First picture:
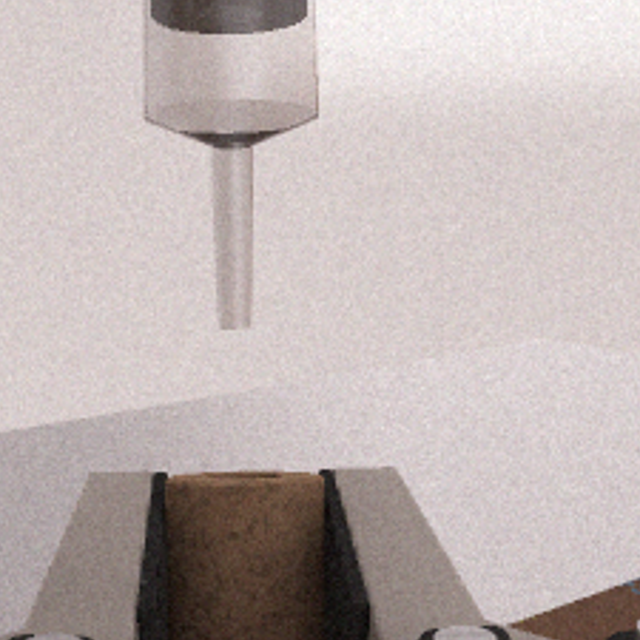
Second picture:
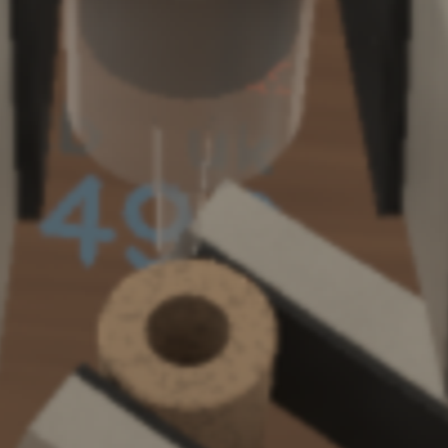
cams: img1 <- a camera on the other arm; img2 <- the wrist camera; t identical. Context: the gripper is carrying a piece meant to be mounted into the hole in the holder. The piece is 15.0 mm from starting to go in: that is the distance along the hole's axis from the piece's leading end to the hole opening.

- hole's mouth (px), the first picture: (244, 476)
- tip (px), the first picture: (234, 328)
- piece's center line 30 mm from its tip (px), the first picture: (229, 41)
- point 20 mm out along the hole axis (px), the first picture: (241, 278)
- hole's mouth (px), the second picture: (187, 330)
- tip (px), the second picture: (177, 244)
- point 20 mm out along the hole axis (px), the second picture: (195, 213)
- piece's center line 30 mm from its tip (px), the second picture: (187, 33)
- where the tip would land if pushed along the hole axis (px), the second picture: (172, 330)
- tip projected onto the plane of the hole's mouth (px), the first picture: (237, 475)
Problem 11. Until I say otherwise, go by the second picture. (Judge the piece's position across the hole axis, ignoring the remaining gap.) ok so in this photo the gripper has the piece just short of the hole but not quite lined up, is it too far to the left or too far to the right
too far to the left
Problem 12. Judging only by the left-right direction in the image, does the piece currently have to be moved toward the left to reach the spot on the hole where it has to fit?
No
